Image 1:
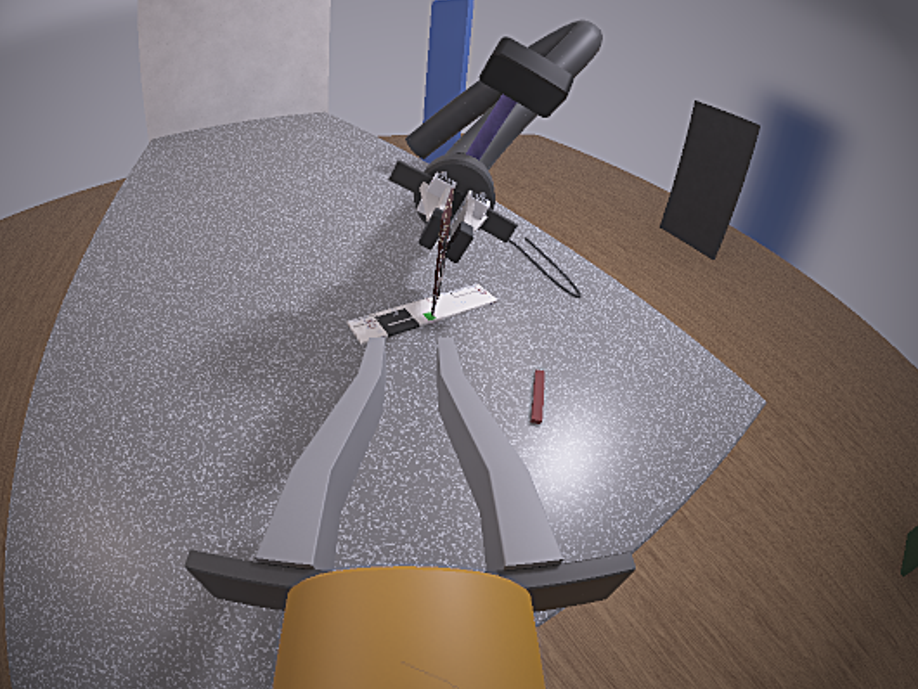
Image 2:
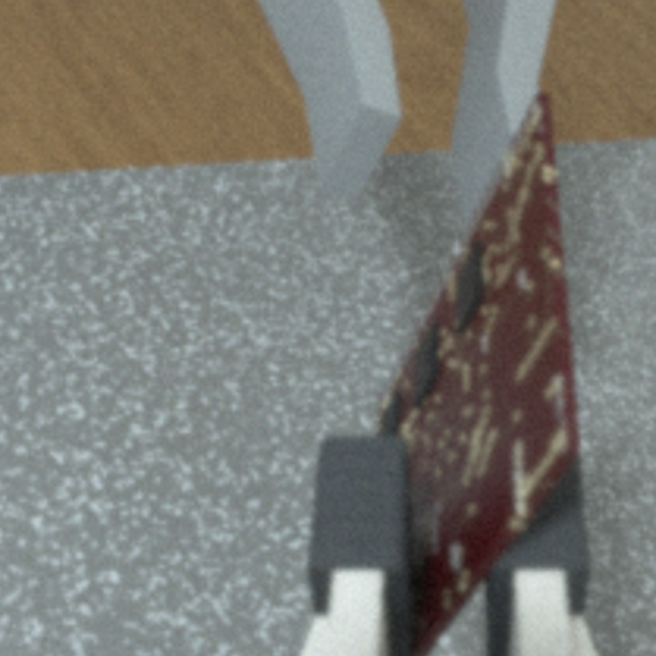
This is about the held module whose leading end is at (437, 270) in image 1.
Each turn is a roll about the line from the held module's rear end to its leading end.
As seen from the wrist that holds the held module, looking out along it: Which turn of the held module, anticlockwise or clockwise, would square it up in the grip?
Anticlockwise

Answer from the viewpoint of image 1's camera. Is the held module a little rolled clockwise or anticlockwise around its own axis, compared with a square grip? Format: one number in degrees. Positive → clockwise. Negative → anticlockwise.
-22

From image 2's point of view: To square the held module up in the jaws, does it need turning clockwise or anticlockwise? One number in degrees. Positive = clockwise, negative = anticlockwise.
-22

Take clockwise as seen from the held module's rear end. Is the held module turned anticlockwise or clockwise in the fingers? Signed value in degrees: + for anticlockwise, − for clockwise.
-22

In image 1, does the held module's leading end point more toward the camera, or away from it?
Toward
